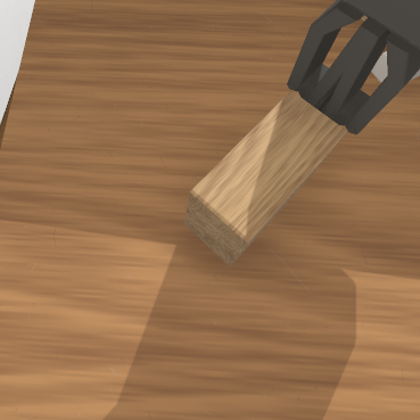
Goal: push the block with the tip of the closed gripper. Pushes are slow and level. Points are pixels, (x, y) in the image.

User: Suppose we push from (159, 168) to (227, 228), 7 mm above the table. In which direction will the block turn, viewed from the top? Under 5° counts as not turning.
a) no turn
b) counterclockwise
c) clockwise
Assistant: b
